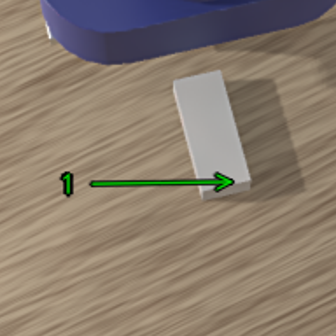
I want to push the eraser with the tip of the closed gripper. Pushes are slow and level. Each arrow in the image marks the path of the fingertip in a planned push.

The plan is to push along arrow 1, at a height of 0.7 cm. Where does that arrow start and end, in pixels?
From [92, 183] to [230, 181]

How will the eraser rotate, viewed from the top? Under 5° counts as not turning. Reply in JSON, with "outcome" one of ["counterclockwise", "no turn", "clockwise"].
{"outcome": "counterclockwise"}
